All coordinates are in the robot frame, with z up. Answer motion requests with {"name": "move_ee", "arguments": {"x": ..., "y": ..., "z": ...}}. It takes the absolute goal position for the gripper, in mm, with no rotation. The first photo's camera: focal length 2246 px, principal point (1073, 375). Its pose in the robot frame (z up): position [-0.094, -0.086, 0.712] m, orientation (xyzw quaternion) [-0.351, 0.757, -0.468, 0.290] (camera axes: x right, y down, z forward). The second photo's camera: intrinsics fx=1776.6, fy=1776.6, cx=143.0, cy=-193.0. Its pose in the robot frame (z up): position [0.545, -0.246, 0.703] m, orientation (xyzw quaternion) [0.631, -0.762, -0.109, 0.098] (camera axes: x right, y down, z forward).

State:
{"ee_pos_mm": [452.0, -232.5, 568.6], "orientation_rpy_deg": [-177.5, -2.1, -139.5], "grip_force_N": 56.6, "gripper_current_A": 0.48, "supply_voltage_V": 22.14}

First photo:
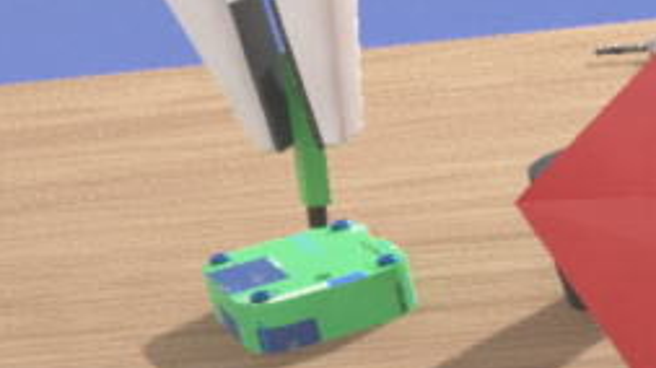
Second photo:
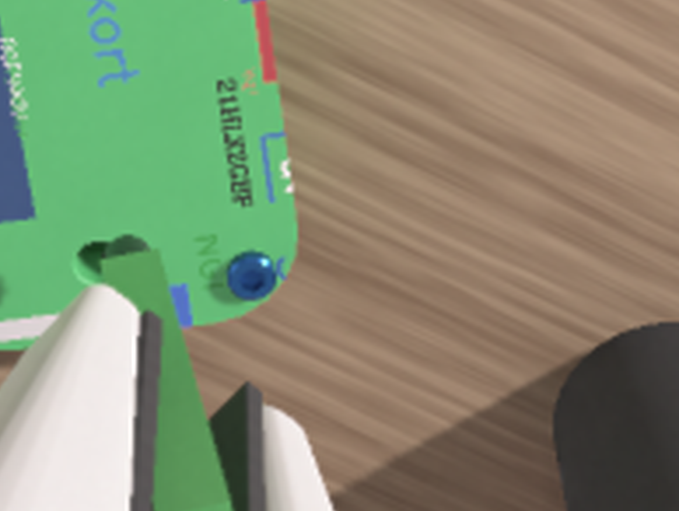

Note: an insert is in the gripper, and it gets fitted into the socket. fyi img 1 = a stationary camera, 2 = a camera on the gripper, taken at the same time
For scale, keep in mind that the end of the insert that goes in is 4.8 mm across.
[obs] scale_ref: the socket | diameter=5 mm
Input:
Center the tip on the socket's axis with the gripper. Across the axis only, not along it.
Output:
{"name": "move_ee", "arguments": {"x": 445.4, "y": -228.3, "z": 568.6}}
